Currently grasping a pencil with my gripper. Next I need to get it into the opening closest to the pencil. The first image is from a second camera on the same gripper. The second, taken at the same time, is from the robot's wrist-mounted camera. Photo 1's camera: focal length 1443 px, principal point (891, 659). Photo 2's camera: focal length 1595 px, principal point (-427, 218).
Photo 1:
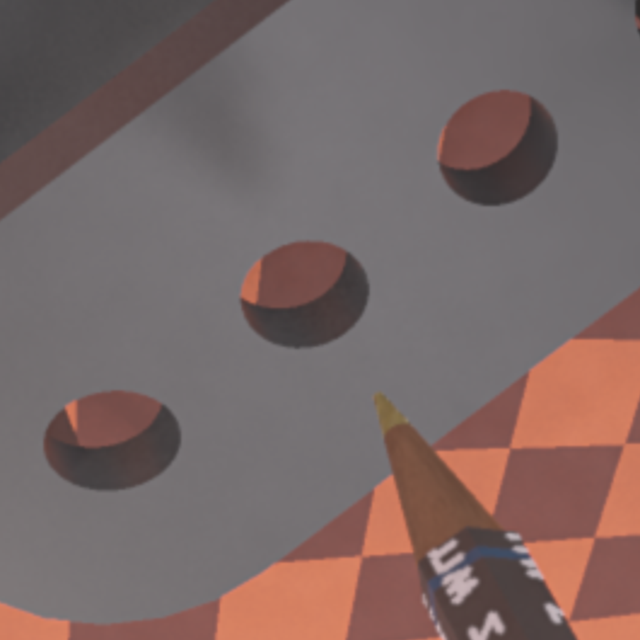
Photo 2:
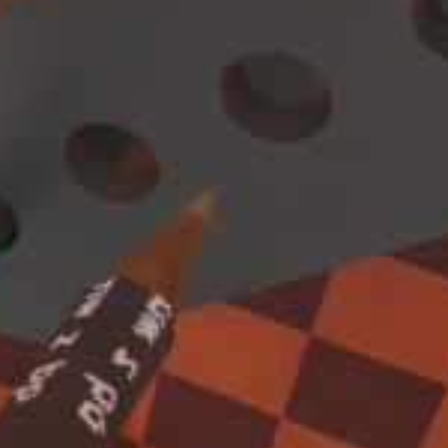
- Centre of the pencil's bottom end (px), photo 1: (378, 396)
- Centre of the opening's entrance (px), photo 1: (306, 296)
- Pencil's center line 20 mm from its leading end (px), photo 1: (483, 590)
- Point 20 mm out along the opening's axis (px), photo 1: (394, 455)
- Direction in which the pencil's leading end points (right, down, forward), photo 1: [-0.51, -0.73, 0.46]
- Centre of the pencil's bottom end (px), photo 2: (209, 194)
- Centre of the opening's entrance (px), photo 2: (274, 97)
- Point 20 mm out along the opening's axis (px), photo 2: (196, 231)
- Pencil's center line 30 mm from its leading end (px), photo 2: (65, 412)
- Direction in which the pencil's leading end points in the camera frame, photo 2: [0.59, -0.55, 0.59]
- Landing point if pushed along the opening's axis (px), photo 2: (264, 102)
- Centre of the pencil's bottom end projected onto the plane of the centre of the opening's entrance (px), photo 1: (317, 286)
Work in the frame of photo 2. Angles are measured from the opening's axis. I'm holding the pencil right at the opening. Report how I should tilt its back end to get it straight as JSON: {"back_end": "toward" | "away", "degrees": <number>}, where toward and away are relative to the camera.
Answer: {"back_end": "away", "degrees": 3}
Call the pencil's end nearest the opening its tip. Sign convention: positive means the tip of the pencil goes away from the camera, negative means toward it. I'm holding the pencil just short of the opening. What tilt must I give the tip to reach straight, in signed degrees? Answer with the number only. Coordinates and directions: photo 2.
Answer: -3
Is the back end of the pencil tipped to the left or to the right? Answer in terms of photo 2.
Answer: left
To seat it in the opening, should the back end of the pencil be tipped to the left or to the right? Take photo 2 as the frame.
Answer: right
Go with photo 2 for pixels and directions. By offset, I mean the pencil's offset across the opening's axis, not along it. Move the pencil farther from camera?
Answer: No
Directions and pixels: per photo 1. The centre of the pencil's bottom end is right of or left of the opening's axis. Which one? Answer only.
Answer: Right
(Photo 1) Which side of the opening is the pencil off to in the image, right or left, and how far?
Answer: Right, 1 mm
